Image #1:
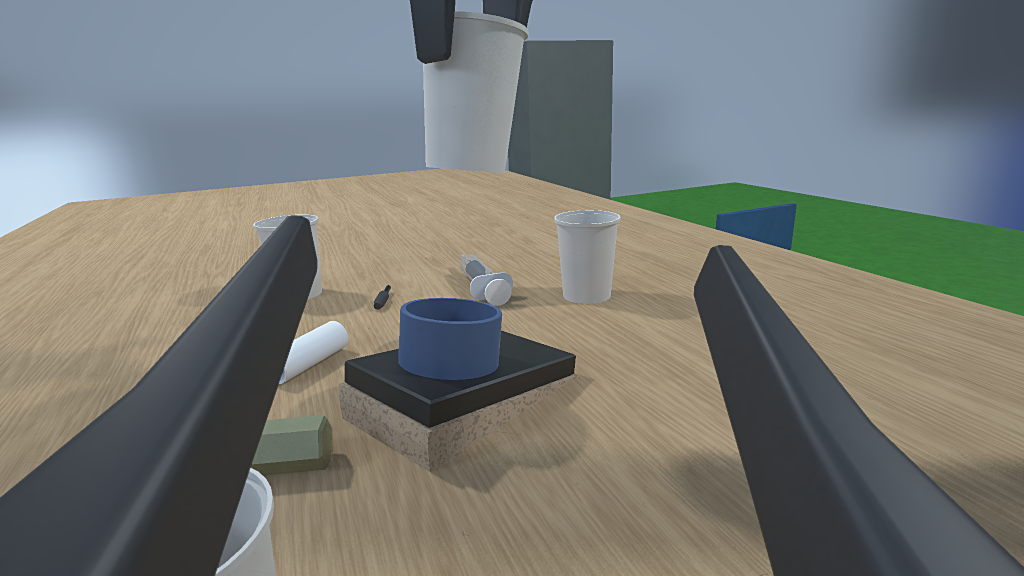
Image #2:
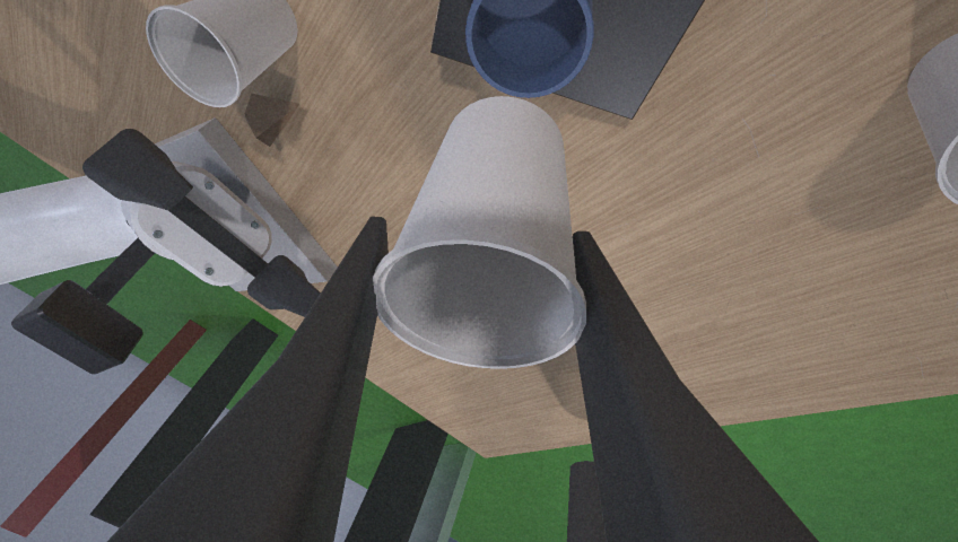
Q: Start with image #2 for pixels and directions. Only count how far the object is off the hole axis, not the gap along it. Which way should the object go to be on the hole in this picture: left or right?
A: right
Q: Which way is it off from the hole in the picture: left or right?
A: Left
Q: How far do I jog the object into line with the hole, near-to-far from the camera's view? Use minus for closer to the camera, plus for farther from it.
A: -5 mm
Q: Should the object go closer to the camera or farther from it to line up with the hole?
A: Closer
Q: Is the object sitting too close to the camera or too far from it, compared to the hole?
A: Too far
